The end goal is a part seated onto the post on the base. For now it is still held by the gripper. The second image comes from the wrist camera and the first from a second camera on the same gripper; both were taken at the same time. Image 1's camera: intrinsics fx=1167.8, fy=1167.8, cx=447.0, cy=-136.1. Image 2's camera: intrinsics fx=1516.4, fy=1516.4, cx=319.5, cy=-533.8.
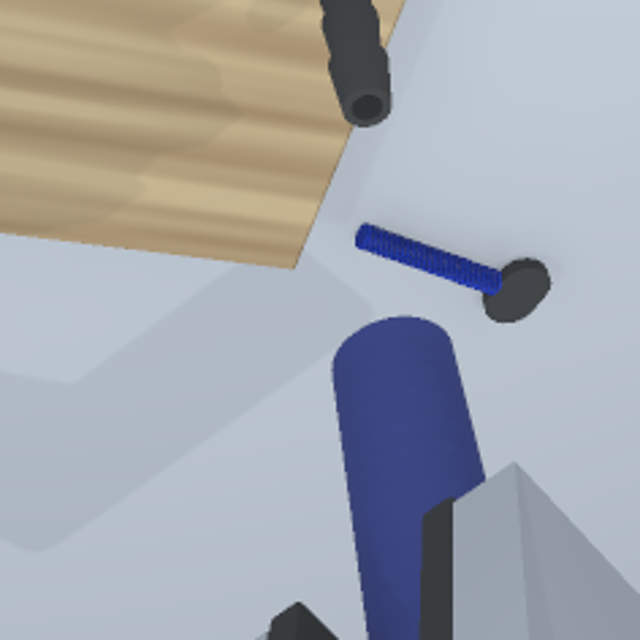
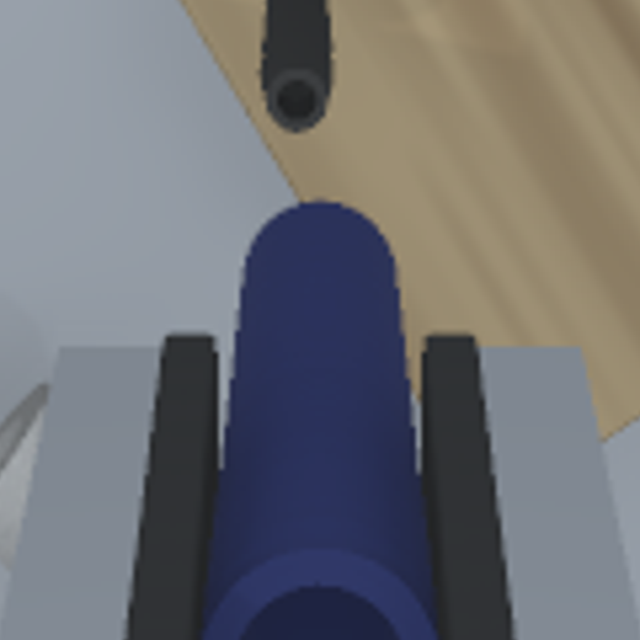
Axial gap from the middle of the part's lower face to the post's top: 29.1 mm
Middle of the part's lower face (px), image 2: (320, 279)
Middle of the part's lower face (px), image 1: (392, 357)
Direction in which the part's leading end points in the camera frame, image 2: [0.00, 0.09, 1.00]
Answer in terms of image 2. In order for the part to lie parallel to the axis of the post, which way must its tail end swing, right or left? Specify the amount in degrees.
Right, 1°
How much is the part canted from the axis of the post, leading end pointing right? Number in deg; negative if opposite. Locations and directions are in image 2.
1
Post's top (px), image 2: (297, 100)
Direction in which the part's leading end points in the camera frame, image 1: [-0.20, -0.46, 0.87]
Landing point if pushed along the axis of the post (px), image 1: (348, 109)
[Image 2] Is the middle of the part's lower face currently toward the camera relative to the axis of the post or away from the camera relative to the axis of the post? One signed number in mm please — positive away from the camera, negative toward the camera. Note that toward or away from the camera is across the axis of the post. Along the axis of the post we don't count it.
1.2
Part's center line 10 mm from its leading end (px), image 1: (415, 478)
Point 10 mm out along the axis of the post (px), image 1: (381, 179)
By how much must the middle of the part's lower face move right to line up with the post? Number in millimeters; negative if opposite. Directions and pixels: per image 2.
-1.3
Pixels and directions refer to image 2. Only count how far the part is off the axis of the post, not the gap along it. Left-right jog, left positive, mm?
1.3 mm
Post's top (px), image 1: (367, 107)
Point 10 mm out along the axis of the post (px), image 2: (297, 145)
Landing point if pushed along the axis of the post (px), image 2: (314, 115)
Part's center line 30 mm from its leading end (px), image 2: (320, 609)
